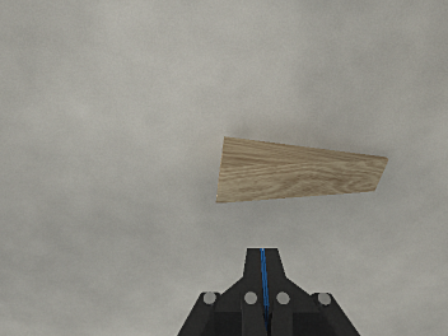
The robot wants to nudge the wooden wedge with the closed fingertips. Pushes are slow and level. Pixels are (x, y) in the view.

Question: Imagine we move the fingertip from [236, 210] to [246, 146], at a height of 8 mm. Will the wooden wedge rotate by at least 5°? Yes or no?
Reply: Yes
